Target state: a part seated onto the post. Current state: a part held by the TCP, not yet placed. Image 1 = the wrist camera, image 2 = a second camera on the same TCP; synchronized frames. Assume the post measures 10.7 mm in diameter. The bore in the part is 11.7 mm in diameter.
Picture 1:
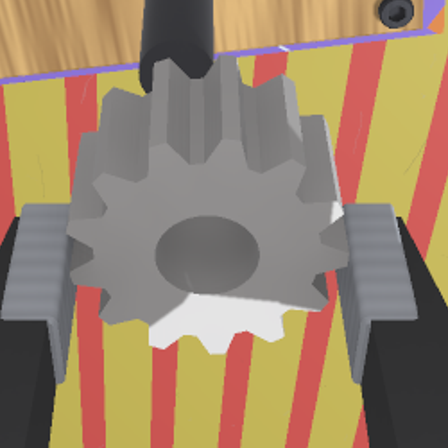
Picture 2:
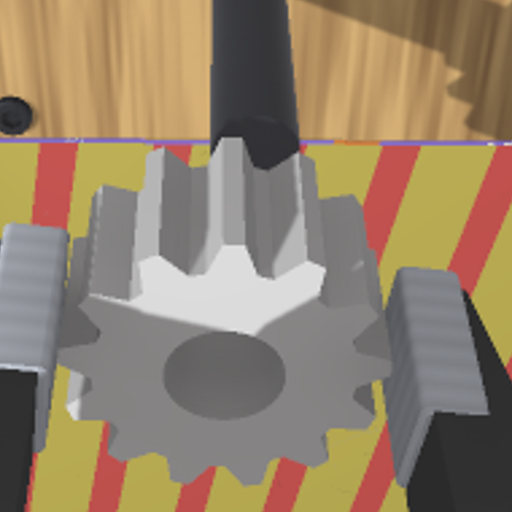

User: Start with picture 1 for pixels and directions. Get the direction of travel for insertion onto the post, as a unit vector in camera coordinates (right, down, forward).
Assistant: [0.00, -0.68, 0.73]
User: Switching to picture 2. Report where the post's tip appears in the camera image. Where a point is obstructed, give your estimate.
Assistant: [255, 154]
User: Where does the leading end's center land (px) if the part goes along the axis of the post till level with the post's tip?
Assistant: [222, 149]
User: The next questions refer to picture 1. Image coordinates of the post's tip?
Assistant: [176, 74]
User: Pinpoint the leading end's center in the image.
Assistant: [206, 167]
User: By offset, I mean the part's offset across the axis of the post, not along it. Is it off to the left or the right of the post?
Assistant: right
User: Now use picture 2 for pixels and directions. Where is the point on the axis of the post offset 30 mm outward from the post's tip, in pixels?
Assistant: [262, 322]
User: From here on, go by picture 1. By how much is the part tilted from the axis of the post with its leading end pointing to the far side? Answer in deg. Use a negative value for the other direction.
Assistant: 0
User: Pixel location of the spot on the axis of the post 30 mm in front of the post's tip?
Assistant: [172, 207]
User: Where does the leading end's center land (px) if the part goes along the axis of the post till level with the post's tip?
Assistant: [205, 75]
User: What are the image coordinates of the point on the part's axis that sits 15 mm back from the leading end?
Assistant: [207, 246]
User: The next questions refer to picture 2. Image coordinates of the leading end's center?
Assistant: [223, 265]
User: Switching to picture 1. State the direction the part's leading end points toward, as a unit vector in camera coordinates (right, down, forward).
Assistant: [0.00, -0.68, 0.73]
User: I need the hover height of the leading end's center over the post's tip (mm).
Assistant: 21.8 mm
